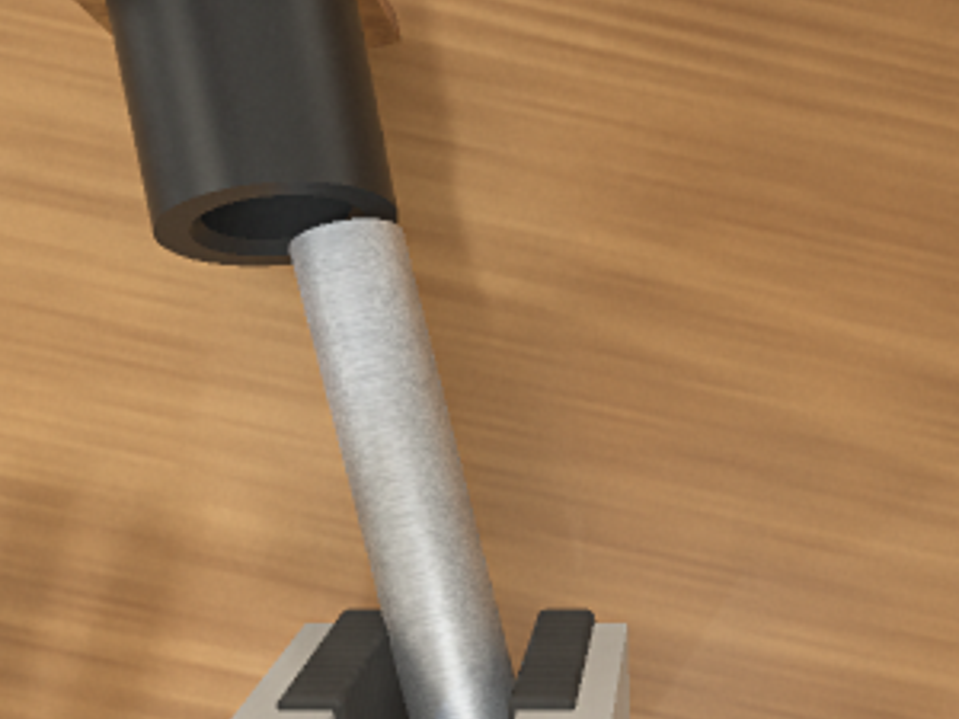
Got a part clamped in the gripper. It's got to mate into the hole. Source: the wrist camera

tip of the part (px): (346, 241)
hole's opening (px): (280, 227)
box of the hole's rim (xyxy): [203, 200, 353, 251]
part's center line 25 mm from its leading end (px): (392, 420)
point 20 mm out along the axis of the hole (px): (309, 374)
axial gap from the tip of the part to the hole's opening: 2.7 mm
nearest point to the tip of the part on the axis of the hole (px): (283, 247)
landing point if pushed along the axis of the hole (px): (342, 221)
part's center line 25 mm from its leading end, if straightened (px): (382, 422)
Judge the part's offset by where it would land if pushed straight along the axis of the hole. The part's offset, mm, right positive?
8.3 mm
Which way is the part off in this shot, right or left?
It's off to the right.
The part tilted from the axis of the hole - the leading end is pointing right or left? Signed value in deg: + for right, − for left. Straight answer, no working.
-3
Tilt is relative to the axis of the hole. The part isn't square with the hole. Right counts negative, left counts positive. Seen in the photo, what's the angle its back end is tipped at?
-3°
